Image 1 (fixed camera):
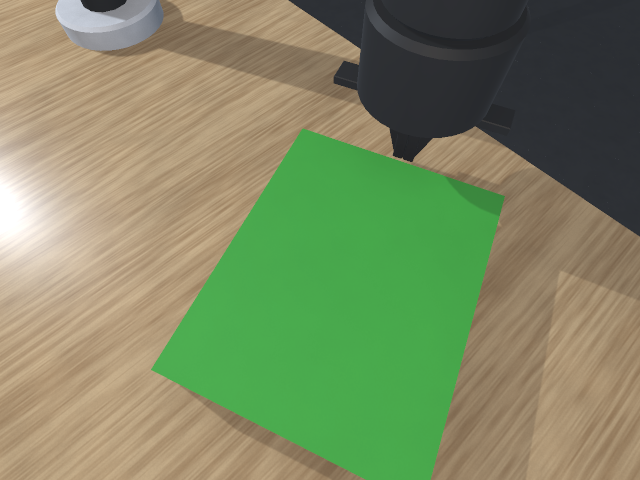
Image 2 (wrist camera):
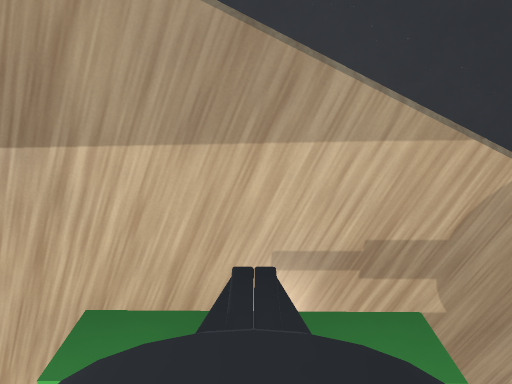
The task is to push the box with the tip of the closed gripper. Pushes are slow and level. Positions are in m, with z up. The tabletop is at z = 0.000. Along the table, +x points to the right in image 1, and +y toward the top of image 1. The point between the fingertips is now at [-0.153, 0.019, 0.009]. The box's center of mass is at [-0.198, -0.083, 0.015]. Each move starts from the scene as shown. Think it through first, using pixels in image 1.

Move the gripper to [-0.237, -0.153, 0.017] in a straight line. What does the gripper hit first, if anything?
Path of the gripper's tip: [403, 155] to [273, 415]
Height above the table: 0.009 m to 0.017 m
After 0.021 m, a finger hits the box at [406, 163].
Answer: The box

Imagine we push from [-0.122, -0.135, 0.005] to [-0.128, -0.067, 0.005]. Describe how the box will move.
Center of mass: [346, 283]
Path: [490, 380] to [457, 265]
Looking along the push, its line passes 0.072 m right of the center of mass.
Pushing on the right turns it counterclockwise.
Answer: It slides, and turns counterclockwise by about 15° (seen from above).

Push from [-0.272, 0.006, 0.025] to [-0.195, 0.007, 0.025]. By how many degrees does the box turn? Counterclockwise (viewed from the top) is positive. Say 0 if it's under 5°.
Center of mass: [346, 283]
Path: [233, 153] to [348, 152]
Looking along the push, its line passes 0.089 m left of the center of mass.
Pushing on the left turns it clockwise.
Answer: -20

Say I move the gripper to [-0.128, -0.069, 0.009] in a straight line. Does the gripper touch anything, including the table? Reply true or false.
Path of the gripper's tip: [403, 155] to [459, 266]
Height above the table: 0.009 m to 0.009 m
After 0.027 m, a finger hits the box at [434, 172].
Answer: true

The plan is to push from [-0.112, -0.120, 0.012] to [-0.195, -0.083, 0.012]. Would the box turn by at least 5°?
Center of mass: [346, 283]
Path: [508, 349] to [352, 285]
Looking along the push, its line passes 0.001 m right of the center of mass.
That leaves almost no lever to turn it.
Answer: No.

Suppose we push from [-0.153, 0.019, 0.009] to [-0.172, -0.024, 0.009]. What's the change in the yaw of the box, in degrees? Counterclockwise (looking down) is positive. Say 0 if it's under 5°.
Center of mass: [346, 283]
Path: [403, 155] to [382, 204]
The line of the push goes through the center of mass.
That leaves almost no lever to turn it.
Answer: 0

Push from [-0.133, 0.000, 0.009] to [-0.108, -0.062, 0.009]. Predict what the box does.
Center of mass: [346, 283]
Path: [436, 175] to [490, 256]
Looking along the push, its line passes 0.092 m left of the center of mass.
Pushing on the left turns it clockwise.
Answer: It slides, and turns clockwise by about 20° (seen from above).

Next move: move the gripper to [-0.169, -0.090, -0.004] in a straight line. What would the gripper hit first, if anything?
Path of the gripper's tip: [403, 155] to [393, 305]
Height above the table: 0.009 m to -0.004 m
After 0.022 m, a finger hits the box at [416, 167].
Answer: The box
